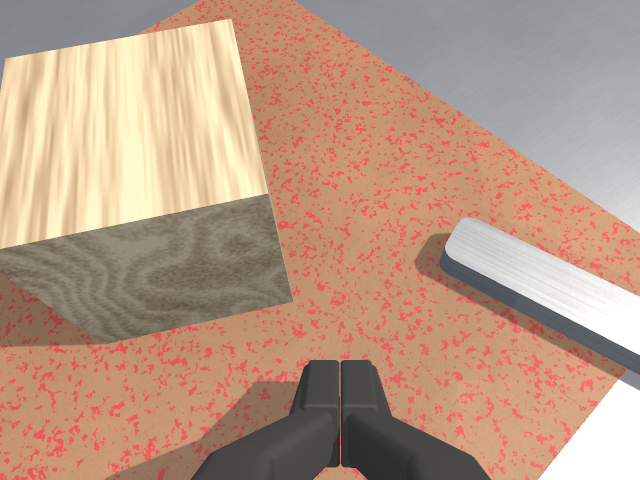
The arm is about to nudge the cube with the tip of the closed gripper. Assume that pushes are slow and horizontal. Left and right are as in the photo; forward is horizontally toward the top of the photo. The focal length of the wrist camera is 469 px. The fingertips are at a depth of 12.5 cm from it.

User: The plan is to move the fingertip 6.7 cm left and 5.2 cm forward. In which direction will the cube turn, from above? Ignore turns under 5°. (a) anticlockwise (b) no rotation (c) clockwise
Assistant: c
